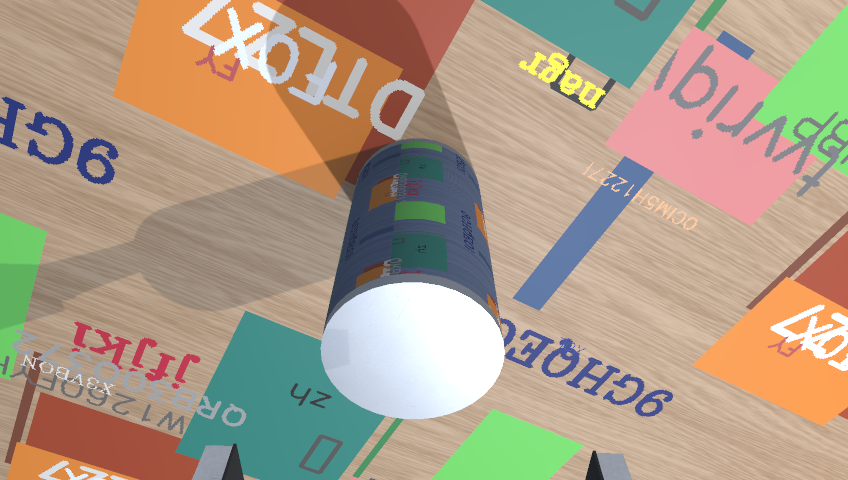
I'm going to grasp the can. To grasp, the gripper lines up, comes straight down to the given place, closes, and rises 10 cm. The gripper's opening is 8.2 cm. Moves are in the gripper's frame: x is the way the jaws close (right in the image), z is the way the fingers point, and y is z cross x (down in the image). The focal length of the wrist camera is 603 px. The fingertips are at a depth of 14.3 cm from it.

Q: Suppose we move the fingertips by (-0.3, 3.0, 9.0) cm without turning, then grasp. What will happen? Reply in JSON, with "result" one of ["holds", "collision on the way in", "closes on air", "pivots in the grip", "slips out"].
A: {"result": "holds"}

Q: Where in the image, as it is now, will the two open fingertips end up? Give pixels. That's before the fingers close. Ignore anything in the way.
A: (306, 317) and (516, 322)

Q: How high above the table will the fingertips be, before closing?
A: 10.1 cm
